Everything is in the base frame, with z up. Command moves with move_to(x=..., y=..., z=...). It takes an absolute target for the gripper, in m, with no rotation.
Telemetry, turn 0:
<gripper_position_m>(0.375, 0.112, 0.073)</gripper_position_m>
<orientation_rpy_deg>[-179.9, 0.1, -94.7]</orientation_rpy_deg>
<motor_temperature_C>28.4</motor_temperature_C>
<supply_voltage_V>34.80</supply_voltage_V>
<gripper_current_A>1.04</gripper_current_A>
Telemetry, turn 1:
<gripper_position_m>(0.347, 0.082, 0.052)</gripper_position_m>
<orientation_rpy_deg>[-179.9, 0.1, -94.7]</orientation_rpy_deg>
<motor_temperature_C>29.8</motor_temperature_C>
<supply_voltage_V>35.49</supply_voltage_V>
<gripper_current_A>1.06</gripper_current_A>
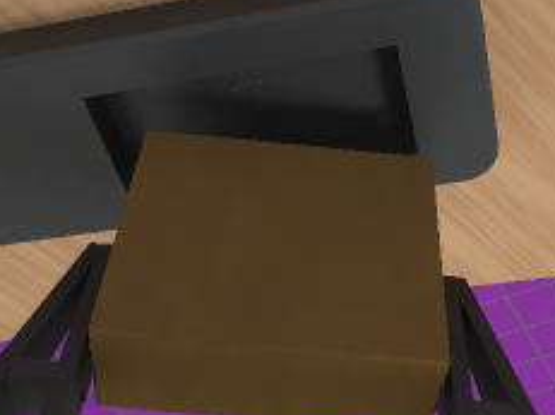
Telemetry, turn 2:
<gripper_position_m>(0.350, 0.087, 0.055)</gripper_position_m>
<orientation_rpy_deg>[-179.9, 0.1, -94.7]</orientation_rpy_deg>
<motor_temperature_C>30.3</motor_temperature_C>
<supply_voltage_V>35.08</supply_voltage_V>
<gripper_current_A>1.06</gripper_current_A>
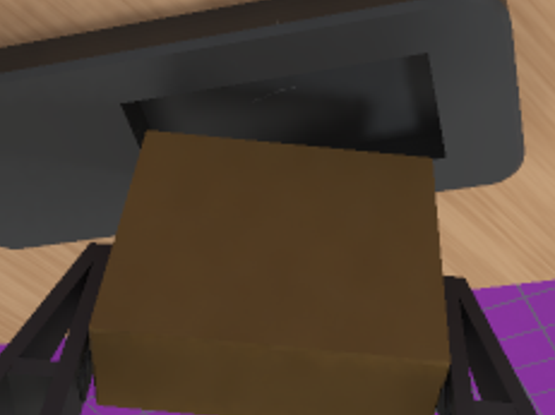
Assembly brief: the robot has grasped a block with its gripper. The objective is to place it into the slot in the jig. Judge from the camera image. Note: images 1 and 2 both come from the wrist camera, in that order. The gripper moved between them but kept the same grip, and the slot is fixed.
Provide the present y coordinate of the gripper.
0.087 m
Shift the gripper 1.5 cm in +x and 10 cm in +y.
move_to(x=0.365, y=0.187, z=0.055)
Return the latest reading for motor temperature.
30.3 C
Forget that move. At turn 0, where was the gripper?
(0.375, 0.112, 0.073)
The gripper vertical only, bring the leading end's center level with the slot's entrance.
move_to(x=0.350, y=0.087, z=0.048)
